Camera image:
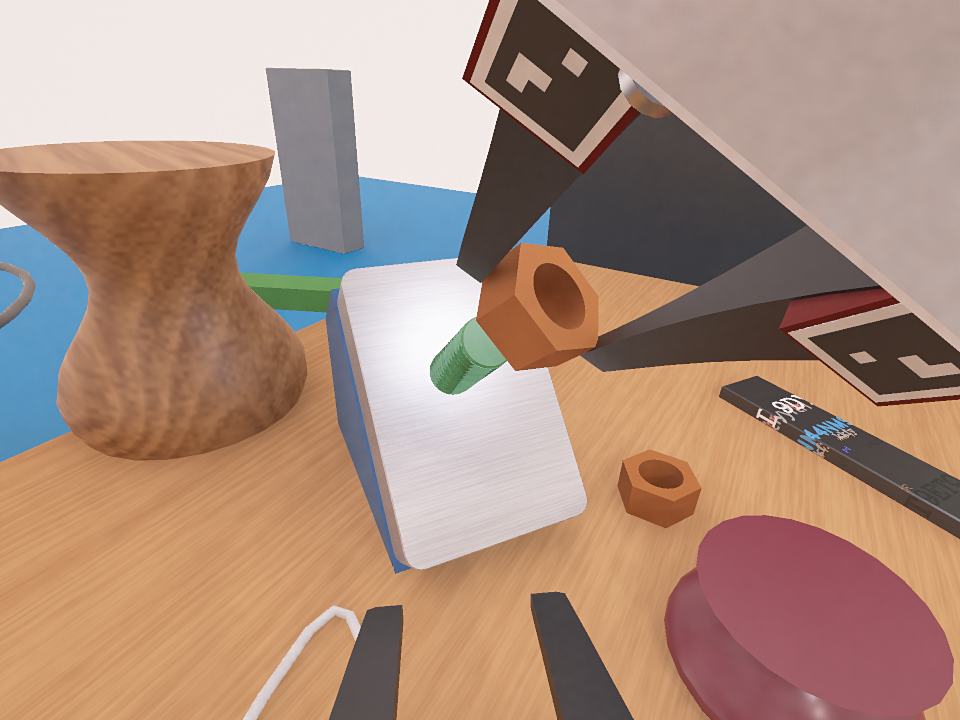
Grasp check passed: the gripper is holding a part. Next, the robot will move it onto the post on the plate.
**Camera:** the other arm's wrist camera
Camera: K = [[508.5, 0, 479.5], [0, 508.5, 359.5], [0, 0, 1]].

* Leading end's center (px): (520, 319)
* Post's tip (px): (488, 340)
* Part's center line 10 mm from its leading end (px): (548, 302)
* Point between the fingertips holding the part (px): (533, 314)
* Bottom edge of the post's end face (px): (488, 366)
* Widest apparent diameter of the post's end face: 52 px
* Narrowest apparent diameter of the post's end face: 46 px
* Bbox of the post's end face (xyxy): [463, 316, 512, 366]
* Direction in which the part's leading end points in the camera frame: [-0.61, 0.34, 0.71]
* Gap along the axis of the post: 17.8 mm
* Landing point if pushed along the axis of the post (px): (494, 341)
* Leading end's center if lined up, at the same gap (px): (513, 318)

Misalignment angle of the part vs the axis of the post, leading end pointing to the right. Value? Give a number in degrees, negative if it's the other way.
-18

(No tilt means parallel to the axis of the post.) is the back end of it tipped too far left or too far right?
right

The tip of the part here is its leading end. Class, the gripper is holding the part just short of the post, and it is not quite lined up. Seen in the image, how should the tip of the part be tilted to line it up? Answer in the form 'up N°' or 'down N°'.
up 7°

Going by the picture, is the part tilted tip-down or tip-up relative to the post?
tip-down
